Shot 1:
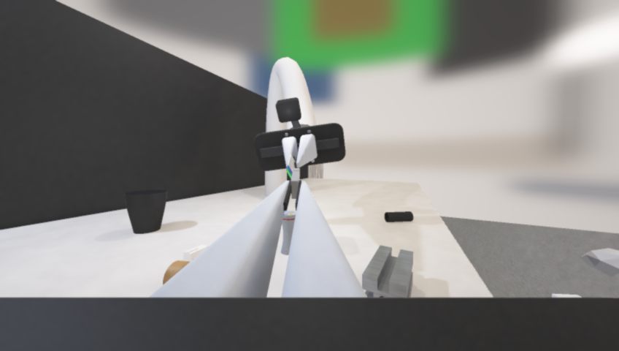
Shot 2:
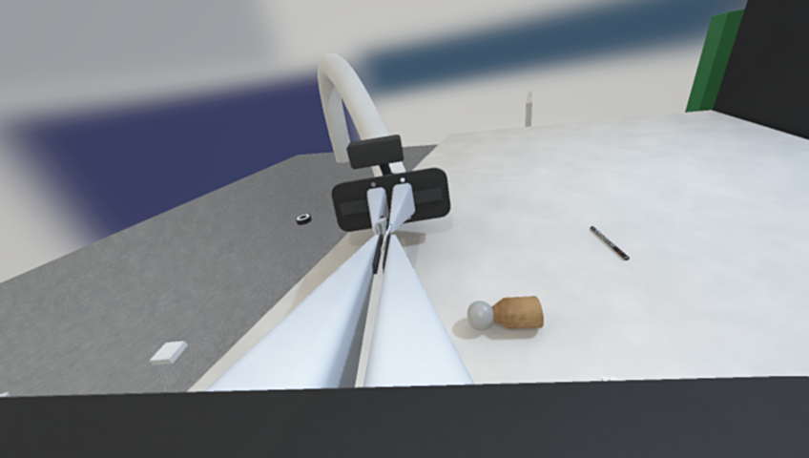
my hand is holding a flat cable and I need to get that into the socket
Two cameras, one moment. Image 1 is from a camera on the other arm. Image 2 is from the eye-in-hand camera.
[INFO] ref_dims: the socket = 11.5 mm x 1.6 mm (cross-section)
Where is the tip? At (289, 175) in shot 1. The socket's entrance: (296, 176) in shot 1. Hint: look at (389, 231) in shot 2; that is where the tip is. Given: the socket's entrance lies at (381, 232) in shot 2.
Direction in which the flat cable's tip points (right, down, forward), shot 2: [0.01, -0.11, 0.99]

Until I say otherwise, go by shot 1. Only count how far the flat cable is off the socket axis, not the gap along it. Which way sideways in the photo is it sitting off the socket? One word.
left

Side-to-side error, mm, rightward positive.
-5.8 mm
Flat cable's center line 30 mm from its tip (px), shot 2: (385, 239)
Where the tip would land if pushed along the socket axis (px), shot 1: (289, 175)

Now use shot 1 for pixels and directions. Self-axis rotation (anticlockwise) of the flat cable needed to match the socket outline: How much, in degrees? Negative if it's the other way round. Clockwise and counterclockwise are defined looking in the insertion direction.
+27.0

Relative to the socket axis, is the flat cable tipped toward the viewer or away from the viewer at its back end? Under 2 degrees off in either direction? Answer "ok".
ok

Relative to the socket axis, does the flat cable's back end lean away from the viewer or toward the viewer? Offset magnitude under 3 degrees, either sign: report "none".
none

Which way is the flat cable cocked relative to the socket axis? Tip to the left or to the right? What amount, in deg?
0.0 degrees
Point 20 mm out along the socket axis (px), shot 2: (377, 237)
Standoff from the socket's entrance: 1.1 mm
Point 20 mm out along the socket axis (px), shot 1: (298, 167)

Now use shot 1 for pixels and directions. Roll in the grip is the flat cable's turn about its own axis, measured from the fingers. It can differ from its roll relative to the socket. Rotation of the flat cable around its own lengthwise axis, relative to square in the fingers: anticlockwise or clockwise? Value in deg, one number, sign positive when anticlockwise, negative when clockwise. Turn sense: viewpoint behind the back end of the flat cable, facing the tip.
-19.1
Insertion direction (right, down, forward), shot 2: [0.01, -0.11, 0.99]
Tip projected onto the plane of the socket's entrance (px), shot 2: (389, 230)

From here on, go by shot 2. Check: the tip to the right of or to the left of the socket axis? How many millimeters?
Right, 5.7 mm

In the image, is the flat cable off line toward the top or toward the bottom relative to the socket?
Toward the top

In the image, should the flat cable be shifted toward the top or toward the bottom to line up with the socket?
Toward the bottom
